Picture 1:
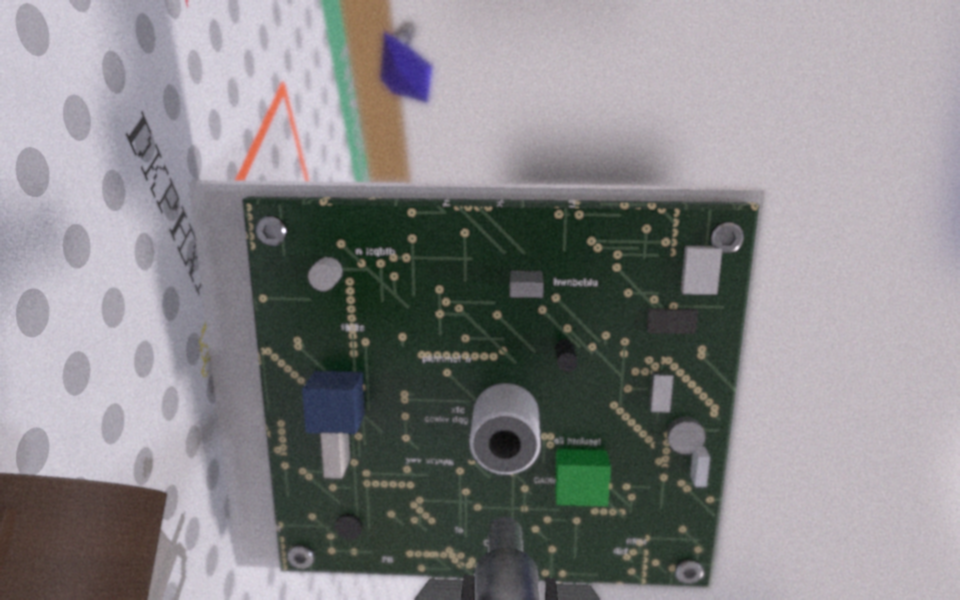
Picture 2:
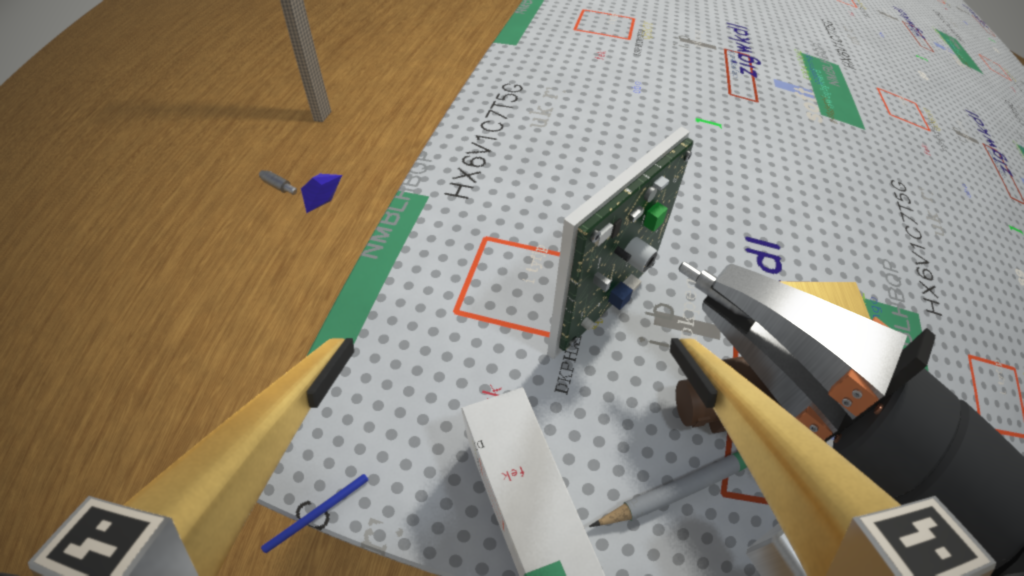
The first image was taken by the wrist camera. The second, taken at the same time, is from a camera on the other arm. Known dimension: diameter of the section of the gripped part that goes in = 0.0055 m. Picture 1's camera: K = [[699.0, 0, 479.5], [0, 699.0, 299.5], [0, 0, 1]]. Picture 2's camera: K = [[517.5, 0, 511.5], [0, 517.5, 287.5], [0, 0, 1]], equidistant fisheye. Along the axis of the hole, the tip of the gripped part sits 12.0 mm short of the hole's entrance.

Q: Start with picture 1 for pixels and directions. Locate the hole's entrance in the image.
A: (504, 444)
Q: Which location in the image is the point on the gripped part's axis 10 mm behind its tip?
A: (506, 569)
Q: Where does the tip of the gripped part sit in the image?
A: (504, 527)
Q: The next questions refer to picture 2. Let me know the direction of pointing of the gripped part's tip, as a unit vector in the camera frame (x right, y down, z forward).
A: [-0.73, -0.54, 0.42]
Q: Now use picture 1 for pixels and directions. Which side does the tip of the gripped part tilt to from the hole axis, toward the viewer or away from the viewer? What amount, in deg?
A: 1 deg toward
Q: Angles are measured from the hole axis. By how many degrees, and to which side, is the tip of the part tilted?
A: 2° to the left
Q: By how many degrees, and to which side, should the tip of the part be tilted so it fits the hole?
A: 2° to the right
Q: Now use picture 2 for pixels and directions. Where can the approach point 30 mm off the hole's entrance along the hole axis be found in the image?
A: (701, 299)
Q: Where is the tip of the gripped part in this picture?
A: (680, 265)
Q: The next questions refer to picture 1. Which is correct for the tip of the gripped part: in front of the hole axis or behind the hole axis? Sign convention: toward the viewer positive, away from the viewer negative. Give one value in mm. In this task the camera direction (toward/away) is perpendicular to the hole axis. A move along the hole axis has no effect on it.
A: -8.7
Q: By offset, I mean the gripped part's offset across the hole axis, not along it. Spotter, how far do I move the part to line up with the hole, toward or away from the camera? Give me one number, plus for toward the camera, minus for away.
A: +8.7 mm
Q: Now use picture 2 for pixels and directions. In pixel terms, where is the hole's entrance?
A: (650, 262)
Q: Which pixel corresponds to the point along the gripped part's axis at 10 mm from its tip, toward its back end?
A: (698, 276)
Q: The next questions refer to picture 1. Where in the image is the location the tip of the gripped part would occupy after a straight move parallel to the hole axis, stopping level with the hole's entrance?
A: (506, 487)
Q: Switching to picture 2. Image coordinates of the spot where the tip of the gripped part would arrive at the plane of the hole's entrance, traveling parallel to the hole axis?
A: (660, 251)
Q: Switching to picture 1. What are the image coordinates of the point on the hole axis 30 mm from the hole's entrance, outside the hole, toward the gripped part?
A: (500, 554)
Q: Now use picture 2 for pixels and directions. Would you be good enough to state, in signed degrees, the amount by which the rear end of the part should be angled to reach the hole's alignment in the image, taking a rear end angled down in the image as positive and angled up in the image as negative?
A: +2°
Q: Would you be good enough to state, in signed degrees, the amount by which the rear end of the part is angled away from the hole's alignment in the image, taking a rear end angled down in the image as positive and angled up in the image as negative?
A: -2°
